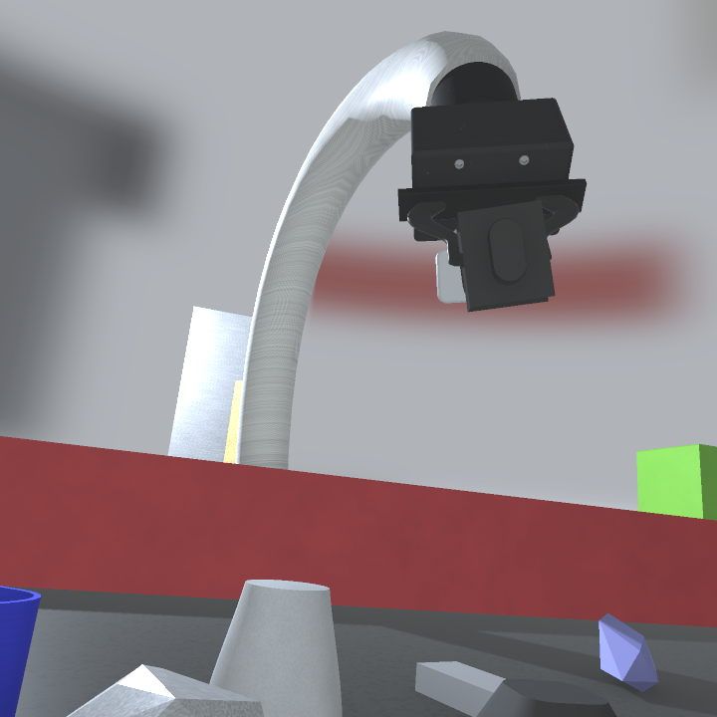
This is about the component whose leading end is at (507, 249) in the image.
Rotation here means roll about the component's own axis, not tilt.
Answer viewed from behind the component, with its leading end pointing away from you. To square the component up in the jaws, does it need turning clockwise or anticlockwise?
Anticlockwise

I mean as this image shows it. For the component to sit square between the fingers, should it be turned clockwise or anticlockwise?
Clockwise

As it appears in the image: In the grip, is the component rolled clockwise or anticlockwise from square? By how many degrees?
Anticlockwise, 6°

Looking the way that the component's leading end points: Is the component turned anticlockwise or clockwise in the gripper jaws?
Clockwise
